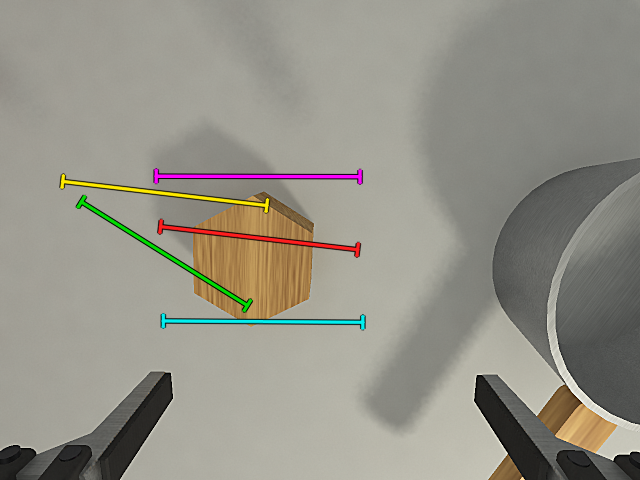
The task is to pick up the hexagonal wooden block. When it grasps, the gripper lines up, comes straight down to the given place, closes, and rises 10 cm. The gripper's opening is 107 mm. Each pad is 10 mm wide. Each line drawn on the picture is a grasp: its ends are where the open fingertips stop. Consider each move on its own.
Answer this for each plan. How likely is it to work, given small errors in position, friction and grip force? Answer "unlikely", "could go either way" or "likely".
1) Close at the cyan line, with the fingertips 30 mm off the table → unlikely
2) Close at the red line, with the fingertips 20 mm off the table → likely
